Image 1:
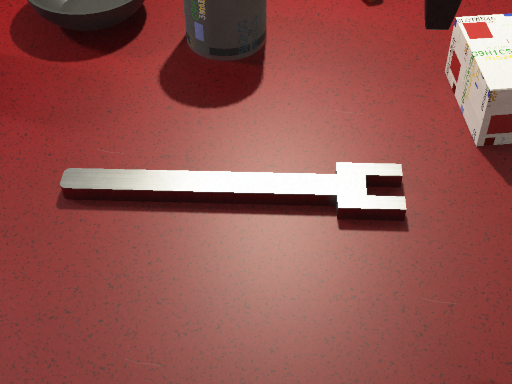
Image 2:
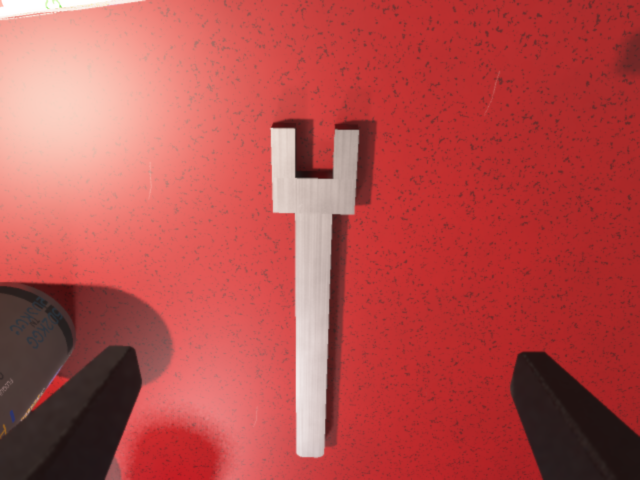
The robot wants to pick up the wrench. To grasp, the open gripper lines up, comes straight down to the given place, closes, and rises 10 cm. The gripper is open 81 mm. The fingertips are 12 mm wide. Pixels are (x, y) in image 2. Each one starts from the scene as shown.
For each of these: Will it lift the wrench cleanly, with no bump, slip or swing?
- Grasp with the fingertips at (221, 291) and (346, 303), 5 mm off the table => Yes
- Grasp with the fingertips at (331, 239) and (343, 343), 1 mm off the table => No
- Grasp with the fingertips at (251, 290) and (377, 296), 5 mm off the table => Yes
